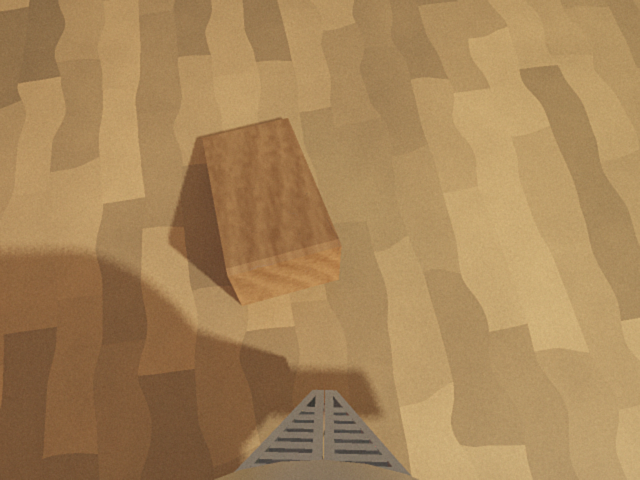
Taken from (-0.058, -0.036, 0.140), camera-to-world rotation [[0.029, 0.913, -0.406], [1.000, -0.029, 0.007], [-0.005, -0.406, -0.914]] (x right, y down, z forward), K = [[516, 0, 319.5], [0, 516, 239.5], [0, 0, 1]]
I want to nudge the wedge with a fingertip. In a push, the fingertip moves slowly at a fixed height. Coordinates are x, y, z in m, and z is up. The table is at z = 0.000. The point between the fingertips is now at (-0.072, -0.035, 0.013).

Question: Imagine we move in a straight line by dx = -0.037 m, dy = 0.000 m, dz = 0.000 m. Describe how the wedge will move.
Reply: It slides, and turns counterclockwise by about 5° (seen from above).

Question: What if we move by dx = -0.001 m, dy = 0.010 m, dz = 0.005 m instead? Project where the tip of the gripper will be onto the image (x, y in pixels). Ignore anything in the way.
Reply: (369, 390)

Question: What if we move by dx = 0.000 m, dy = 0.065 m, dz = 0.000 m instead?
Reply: (601, 392)
